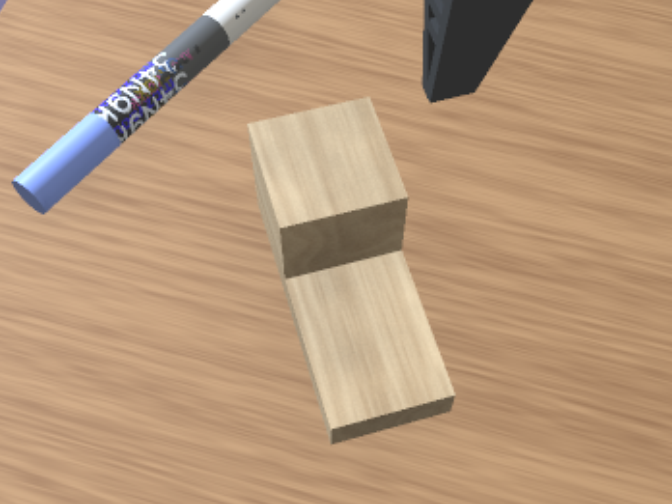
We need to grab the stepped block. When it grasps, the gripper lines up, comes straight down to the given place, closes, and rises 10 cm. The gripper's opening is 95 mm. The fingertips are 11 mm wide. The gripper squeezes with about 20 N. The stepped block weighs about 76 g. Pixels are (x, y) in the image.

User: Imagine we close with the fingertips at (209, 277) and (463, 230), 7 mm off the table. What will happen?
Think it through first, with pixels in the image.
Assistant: Way in: clear.
The fingers overlap it by 41 mm from their tips.
Width at the pads: 43 mm
Once gripped, the pads press on it head-on.
Weight: about 76 g
Center of mass: (338, 243), 3 mm horizontally from the middle of where it's gripped
The pads can hold that.
Answer: It's held firmly, and lifts cleanly.
